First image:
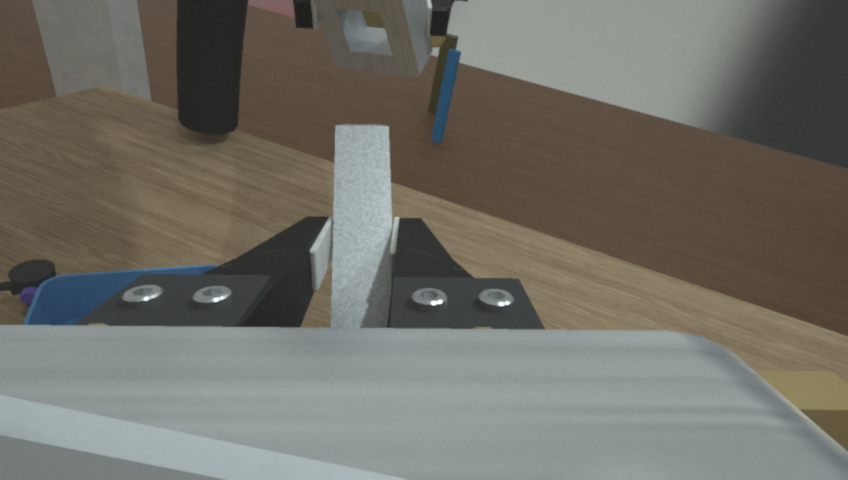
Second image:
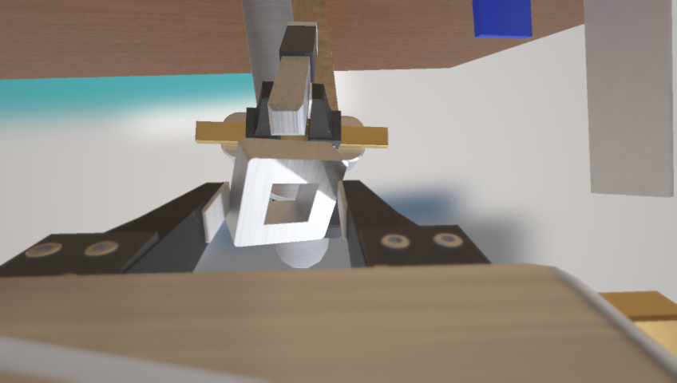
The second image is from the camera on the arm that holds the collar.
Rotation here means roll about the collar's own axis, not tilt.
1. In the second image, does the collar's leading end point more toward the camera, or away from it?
Away

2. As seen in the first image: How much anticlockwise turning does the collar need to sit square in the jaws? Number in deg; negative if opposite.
-17
